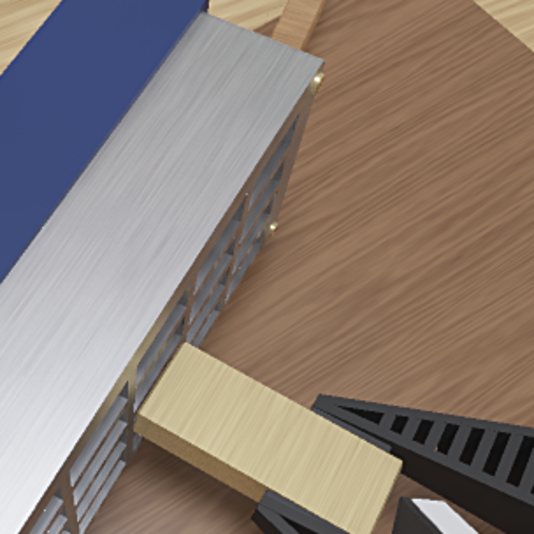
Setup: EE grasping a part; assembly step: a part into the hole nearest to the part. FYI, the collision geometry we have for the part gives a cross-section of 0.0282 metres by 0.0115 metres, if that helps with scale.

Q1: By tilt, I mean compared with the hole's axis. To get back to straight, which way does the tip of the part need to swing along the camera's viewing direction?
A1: Away from the camera
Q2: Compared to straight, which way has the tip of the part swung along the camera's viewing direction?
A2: Toward the camera
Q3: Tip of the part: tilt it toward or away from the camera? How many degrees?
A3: Away, 4°
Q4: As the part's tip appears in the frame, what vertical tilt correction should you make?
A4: Tip tilted down
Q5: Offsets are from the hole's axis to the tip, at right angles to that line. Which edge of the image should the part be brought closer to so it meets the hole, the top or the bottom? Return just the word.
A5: top
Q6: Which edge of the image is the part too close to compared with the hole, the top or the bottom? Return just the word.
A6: bottom
